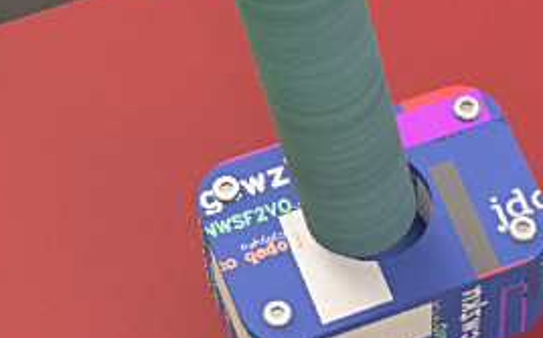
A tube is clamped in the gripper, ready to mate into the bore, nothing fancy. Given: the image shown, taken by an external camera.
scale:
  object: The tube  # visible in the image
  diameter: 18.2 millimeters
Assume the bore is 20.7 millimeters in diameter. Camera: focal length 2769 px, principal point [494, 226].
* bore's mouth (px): [369, 205]
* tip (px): [360, 208]
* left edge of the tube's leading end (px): [304, 214]
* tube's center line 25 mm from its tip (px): [335, 122]
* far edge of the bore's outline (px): [367, 150]
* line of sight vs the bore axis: 29°
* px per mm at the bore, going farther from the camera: 5.4
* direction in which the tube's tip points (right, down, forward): [0.11, 0.52, 0.85]
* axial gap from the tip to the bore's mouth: 6 mm
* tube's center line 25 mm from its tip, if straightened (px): [357, 130]
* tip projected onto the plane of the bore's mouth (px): [360, 224]
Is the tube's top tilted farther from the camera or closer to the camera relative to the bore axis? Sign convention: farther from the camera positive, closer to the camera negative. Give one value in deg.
4
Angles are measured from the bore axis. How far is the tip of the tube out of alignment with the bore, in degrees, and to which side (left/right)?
7 degrees, right
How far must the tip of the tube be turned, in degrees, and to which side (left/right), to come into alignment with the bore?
7 degrees, left
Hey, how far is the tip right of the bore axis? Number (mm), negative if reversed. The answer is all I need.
-2
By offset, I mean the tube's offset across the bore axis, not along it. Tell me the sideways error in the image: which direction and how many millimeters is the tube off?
Left, 2 mm
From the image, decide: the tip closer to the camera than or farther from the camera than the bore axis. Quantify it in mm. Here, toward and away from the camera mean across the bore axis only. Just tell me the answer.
4 mm closer
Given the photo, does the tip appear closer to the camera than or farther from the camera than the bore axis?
closer
